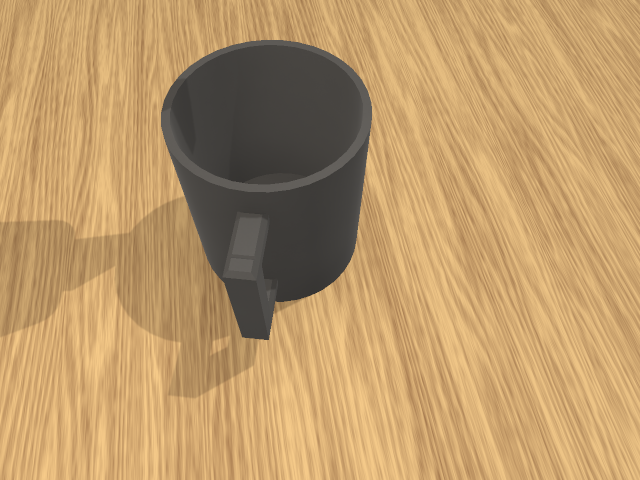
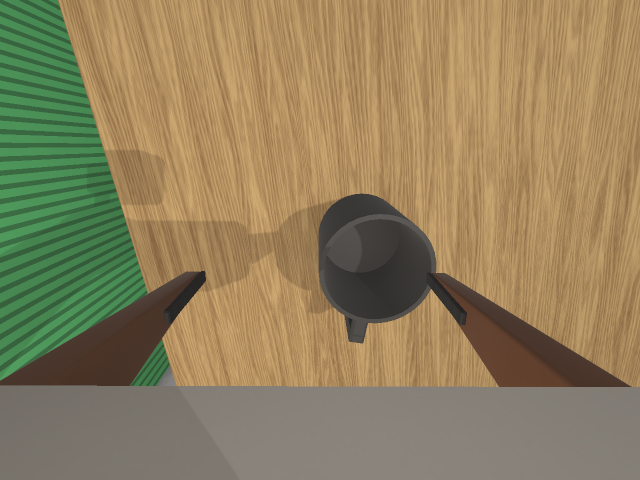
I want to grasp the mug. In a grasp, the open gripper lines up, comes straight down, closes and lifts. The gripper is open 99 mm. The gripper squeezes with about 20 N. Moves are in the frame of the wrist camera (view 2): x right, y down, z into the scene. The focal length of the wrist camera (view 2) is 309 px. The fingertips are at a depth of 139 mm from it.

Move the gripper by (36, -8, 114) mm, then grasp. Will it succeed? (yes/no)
yes

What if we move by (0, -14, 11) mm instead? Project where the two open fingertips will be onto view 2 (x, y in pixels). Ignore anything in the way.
(214, 243) and (418, 245)

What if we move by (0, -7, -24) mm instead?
(181, 264) and (448, 265)

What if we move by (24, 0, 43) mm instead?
(273, 267) and (441, 268)

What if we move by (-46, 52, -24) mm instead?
(58, 423) and (325, 424)

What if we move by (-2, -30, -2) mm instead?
(199, 207) and (423, 209)

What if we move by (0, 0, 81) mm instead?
(248, 262) and (387, 263)

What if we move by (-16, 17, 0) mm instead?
(169, 314) and (389, 315)

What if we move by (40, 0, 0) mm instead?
(295, 275) and (515, 277)
